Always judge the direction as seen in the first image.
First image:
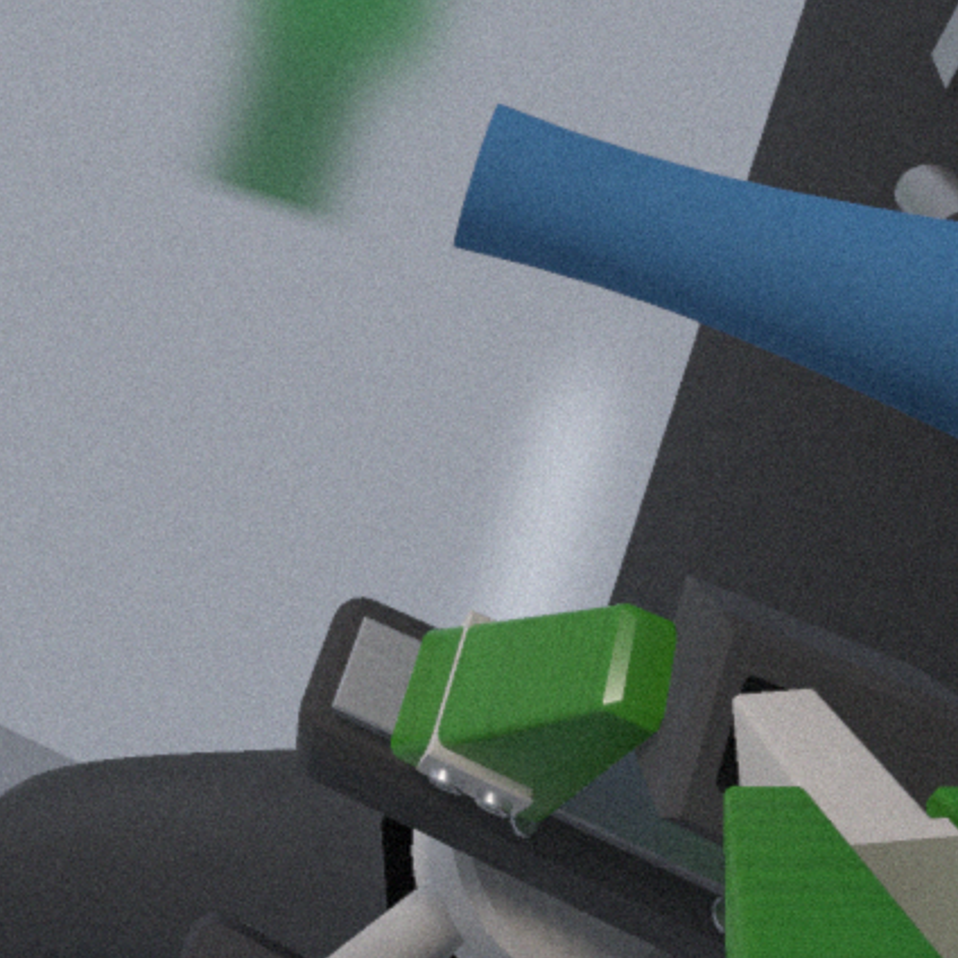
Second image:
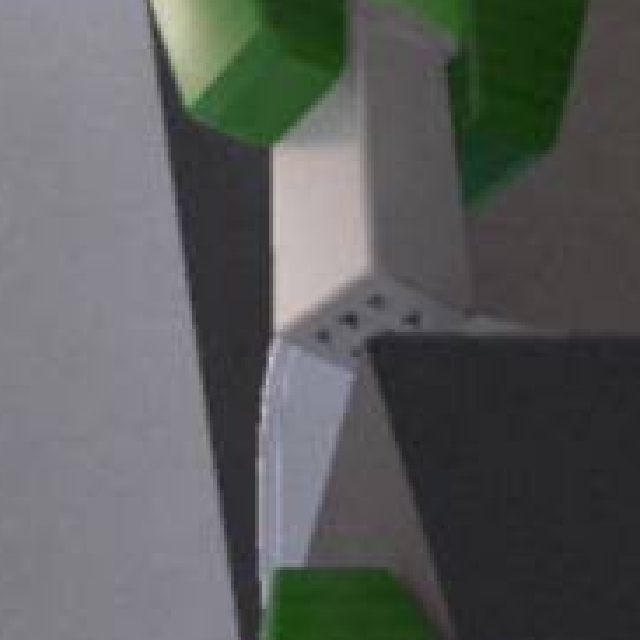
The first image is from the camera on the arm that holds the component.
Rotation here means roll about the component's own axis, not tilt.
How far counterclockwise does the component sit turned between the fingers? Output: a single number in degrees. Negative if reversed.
5.0
